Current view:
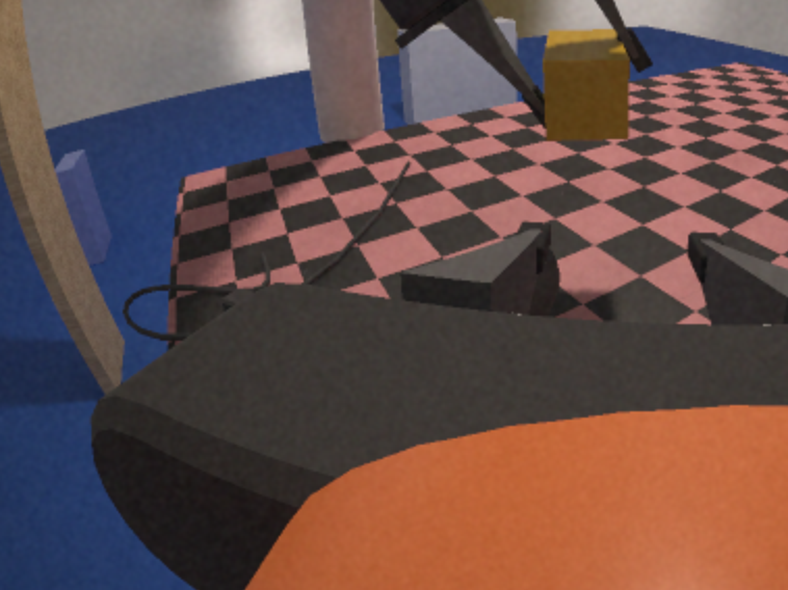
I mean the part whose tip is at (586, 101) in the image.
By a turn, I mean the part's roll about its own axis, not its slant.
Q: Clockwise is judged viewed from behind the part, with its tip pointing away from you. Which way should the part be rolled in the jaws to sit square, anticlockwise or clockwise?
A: Clockwise

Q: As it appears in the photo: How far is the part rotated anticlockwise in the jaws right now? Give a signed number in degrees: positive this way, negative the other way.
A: -32

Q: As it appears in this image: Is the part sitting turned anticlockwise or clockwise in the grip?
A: Clockwise
